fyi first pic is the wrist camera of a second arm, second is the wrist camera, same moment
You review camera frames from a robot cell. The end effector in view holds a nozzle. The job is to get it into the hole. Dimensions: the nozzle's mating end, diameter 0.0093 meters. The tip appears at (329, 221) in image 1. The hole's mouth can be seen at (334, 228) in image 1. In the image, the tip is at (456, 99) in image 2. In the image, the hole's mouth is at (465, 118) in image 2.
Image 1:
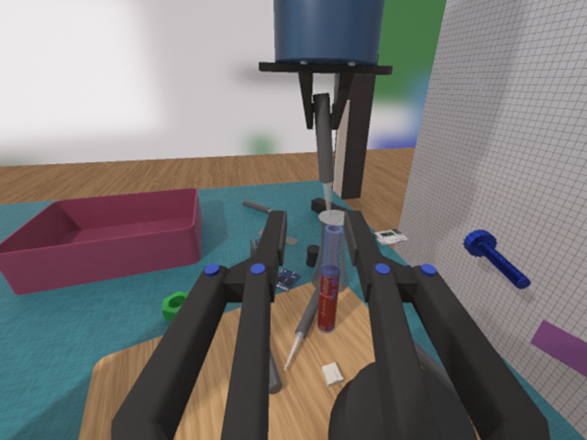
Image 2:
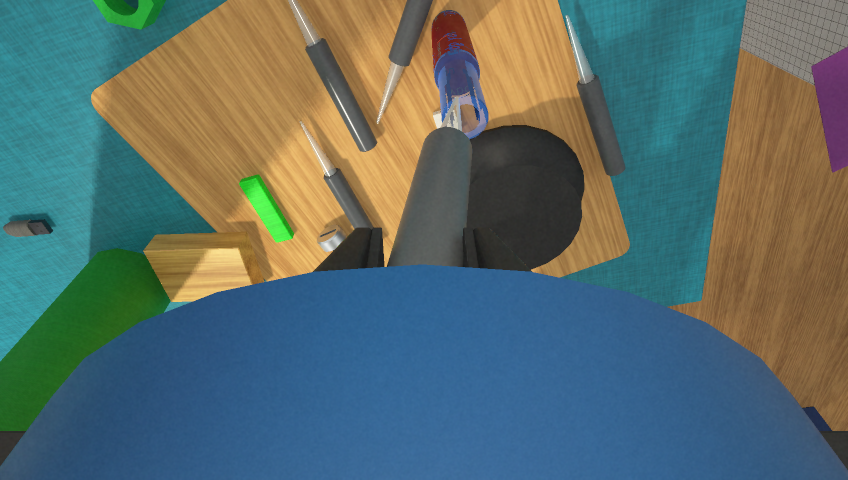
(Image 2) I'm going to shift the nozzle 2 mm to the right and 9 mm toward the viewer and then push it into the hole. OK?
No. That move goes the wrong way. Tilt the nozzle's tail end 6.4° to the right and 3.5° away from the viewer, pivoting on its tip. Move the nozzle 2 mm to the right and 9 mm away from the viewer. Then slide it straight in.

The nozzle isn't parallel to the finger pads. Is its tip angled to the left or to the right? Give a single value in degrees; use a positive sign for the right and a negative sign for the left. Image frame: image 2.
7.0
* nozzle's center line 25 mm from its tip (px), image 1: (328, 199)
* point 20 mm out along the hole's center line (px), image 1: (335, 210)
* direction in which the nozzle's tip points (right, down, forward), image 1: [0.10, 0.91, 0.41]
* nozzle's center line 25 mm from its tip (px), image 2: (452, 124)
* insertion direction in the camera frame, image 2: [0.00, -0.62, 0.79]
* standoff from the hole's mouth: 3 mm
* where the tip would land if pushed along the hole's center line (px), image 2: (456, 96)
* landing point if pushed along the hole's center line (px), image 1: (329, 223)
